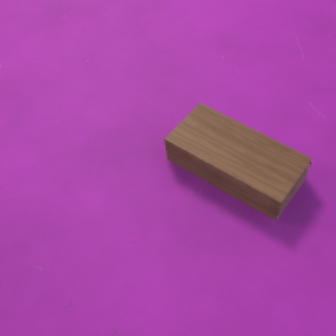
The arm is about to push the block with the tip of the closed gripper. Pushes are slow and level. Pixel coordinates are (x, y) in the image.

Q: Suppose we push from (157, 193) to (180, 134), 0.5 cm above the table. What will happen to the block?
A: It slides, and turns clockwise by about 30° (seen from above).
